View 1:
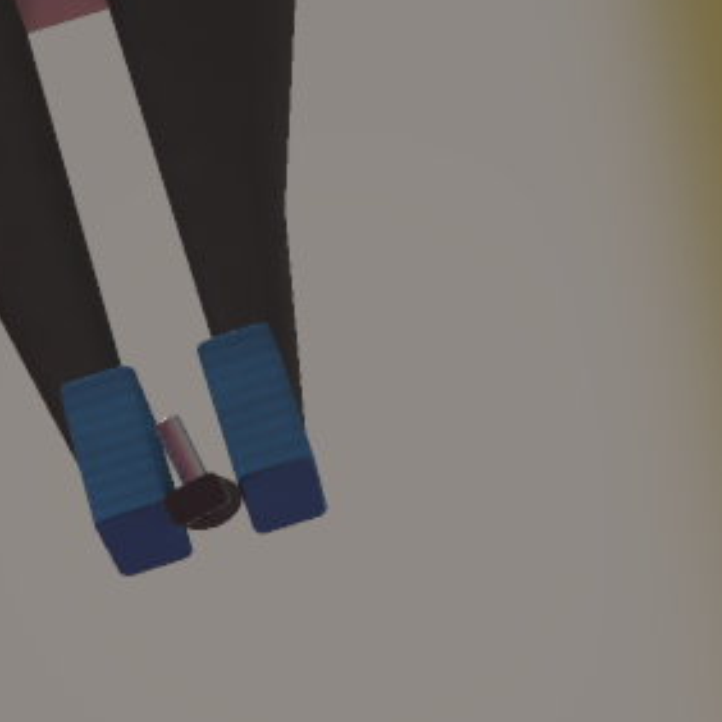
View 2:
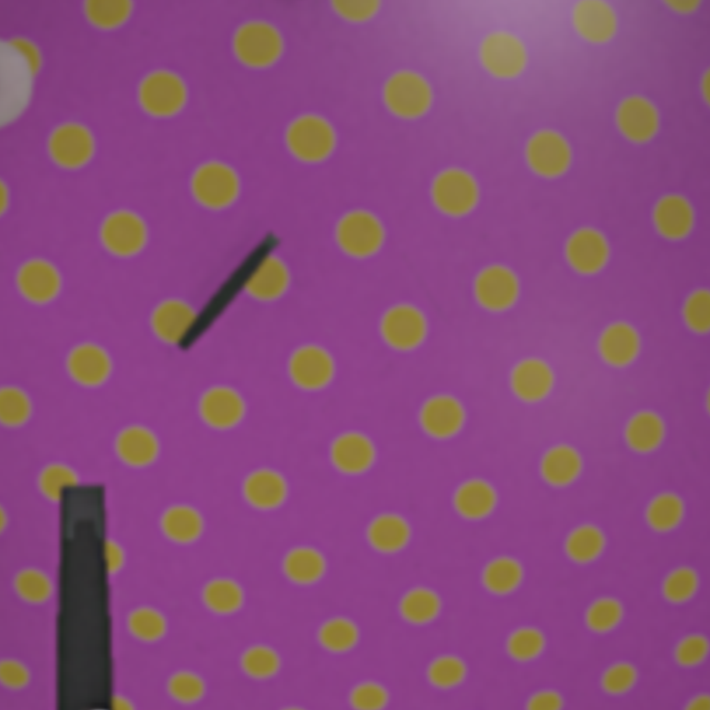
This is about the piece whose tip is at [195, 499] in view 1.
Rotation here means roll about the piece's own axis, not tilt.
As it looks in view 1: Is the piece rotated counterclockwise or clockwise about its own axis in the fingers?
counterclockwise
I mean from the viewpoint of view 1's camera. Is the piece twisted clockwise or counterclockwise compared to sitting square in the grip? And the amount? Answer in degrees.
counterclockwise, 10 degrees
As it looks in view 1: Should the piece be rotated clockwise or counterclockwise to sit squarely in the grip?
clockwise
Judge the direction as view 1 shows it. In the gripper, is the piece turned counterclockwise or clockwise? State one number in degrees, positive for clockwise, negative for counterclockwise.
-10
